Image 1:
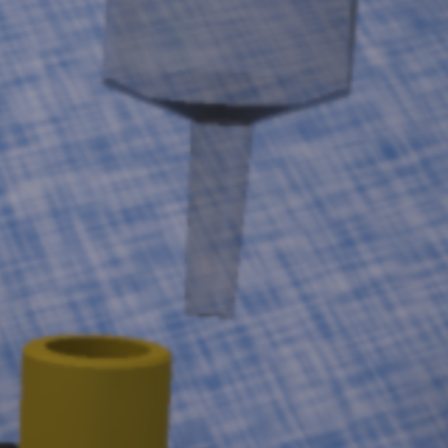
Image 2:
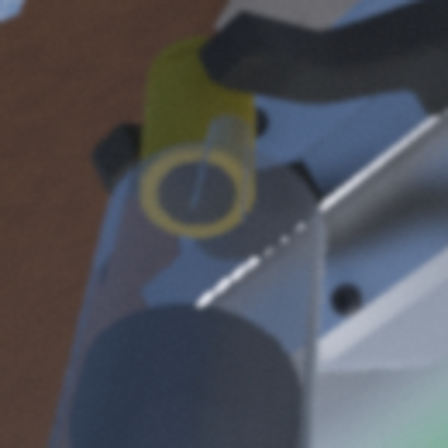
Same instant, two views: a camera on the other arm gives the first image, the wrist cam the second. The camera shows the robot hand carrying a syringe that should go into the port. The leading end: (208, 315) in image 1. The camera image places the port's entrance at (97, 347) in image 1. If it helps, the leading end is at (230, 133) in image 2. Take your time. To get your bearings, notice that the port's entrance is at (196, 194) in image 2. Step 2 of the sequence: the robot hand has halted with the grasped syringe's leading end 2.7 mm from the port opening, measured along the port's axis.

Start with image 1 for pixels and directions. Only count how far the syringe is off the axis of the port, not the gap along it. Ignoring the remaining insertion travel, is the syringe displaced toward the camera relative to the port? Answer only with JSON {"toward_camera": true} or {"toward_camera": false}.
{"toward_camera": false}
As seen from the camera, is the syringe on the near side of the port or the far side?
far
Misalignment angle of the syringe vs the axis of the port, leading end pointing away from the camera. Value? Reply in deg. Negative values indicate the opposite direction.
-7
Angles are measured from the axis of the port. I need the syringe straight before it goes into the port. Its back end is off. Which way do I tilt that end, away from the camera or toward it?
Toward the camera.
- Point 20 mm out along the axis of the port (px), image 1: (107, 123)
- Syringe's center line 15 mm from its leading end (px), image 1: (220, 153)
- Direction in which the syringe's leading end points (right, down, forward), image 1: [-0.06, 0.99, 0.09]
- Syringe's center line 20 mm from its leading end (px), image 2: (214, 234)
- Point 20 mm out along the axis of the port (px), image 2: (192, 307)
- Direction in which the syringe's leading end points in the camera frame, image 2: [0.15, -0.69, 0.70]
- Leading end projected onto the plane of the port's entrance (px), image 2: (230, 119)
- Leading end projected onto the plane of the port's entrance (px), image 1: (206, 343)
